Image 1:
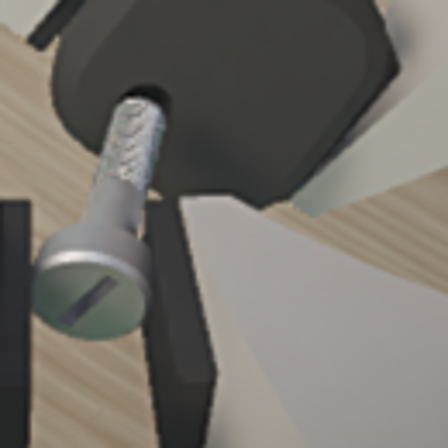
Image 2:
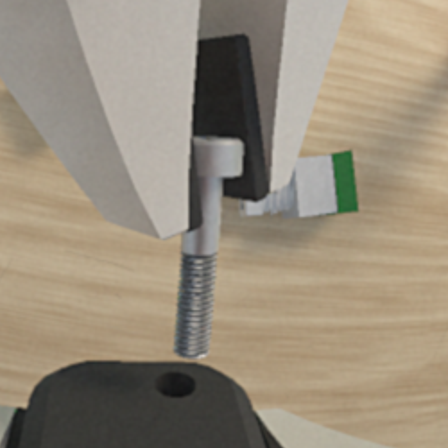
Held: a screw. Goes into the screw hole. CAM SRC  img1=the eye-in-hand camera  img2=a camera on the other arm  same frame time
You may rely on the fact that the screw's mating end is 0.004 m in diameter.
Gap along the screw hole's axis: 5.3 mm
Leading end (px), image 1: (139, 118)
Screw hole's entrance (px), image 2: (175, 384)
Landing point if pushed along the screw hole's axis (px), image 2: (185, 387)
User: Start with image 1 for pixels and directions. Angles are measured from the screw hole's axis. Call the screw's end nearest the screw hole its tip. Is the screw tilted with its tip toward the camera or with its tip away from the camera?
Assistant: It's tilted 10° with its tip toward the camera.
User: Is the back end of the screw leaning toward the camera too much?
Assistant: No
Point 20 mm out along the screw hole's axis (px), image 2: (193, 230)
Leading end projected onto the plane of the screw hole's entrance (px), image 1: (138, 97)
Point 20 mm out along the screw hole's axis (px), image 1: (149, 206)
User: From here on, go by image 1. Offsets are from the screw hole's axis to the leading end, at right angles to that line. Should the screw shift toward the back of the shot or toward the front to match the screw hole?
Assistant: Toward the back
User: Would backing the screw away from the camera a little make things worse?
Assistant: No
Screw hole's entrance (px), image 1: (145, 109)
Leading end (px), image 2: (190, 352)
